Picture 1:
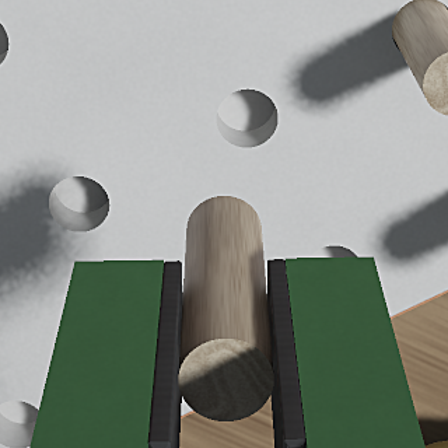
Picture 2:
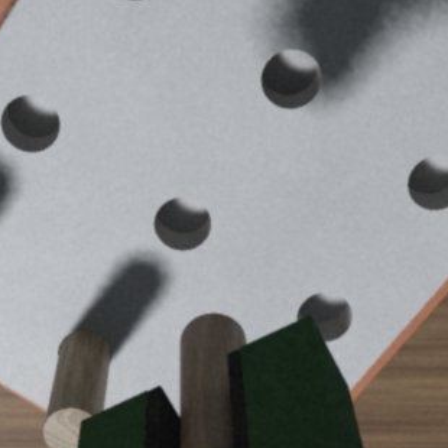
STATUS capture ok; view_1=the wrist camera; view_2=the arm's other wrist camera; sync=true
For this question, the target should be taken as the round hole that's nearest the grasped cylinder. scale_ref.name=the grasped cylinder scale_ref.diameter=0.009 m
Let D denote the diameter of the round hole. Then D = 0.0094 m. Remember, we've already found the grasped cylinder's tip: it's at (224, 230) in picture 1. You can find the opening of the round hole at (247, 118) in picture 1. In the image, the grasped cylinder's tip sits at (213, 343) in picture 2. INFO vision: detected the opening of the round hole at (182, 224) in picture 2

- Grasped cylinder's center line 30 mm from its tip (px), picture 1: (225, 356)
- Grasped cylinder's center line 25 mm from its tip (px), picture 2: (218, 438)
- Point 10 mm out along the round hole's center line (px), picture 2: (182, 247)
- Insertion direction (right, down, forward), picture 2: [0.01, -0.46, 0.89]
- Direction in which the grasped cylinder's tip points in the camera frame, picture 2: [0.00, -0.46, 0.89]
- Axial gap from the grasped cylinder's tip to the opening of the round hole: 44.7 mm
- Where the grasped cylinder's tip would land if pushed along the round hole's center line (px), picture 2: (210, 220)
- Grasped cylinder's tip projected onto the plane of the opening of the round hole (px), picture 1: (218, 109)

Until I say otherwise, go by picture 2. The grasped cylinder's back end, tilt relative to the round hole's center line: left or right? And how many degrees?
Right, 0.8°

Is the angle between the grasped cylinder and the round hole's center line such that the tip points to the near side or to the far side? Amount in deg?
Far side, 0.1°

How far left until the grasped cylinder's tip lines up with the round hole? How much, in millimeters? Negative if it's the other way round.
4.6

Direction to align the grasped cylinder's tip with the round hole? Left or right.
Left

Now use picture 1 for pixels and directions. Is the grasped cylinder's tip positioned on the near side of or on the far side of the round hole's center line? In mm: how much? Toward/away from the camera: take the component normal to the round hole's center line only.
Near side, 1.8 mm

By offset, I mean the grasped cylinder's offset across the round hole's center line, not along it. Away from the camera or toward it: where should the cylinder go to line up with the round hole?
Away from it
